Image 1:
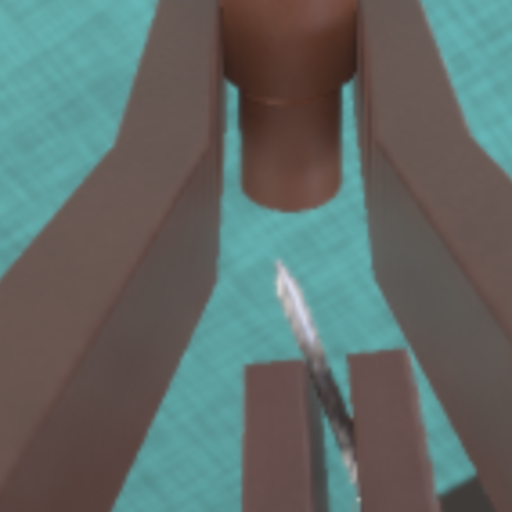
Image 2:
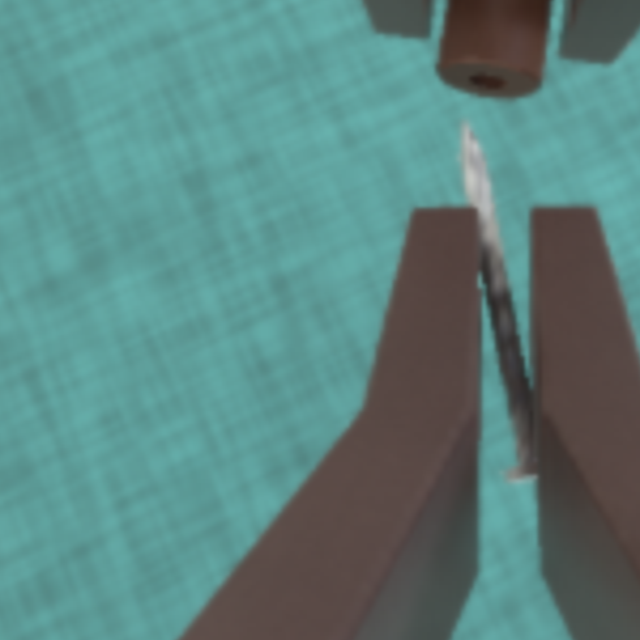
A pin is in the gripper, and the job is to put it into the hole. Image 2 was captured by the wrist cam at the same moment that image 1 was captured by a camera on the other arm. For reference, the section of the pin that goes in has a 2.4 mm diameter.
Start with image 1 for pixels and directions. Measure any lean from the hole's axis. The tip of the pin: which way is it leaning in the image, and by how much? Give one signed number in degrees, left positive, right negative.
18°

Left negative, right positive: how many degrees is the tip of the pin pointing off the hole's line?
-18°

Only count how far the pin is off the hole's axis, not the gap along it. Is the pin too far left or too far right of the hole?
left

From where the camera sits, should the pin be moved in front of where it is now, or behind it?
behind
